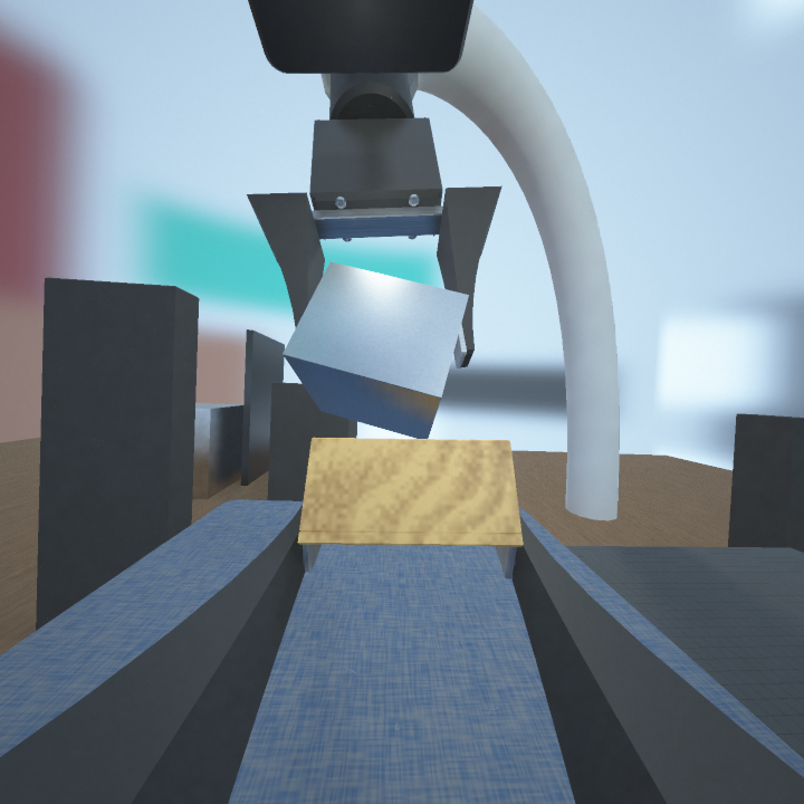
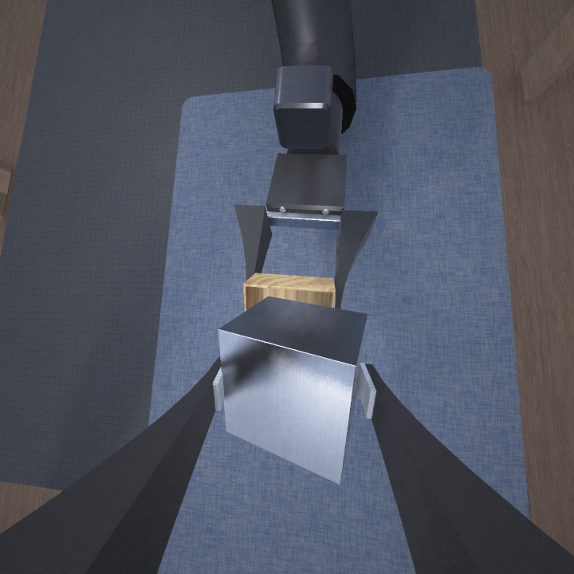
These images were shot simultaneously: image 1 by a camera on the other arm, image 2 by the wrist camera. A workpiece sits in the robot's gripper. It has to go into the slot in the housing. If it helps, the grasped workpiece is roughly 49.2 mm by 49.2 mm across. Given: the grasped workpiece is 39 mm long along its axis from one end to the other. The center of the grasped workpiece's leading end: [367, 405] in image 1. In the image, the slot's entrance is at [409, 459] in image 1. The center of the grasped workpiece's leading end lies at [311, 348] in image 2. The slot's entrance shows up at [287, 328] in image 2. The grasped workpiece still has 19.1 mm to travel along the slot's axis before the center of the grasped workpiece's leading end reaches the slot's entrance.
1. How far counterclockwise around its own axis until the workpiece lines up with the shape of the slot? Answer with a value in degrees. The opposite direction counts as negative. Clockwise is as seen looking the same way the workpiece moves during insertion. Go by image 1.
0
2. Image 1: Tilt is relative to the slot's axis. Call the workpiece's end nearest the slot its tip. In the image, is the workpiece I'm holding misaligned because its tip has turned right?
No
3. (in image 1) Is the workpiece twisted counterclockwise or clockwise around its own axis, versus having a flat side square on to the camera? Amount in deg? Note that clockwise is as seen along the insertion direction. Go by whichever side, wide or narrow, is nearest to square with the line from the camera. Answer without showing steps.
clockwise, 12°
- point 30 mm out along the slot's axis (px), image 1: [409, 380]
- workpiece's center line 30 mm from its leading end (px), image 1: [392, 339]
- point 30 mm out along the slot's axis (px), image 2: [278, 359]
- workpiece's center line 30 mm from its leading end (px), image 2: [287, 388]
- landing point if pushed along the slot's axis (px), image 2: [312, 330]
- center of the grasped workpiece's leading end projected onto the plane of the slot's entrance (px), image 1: [364, 458]
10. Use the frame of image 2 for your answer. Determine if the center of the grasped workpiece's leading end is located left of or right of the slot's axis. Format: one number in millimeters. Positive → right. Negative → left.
15.1
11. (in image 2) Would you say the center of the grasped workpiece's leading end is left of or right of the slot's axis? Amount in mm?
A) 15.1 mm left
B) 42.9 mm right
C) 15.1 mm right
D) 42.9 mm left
C
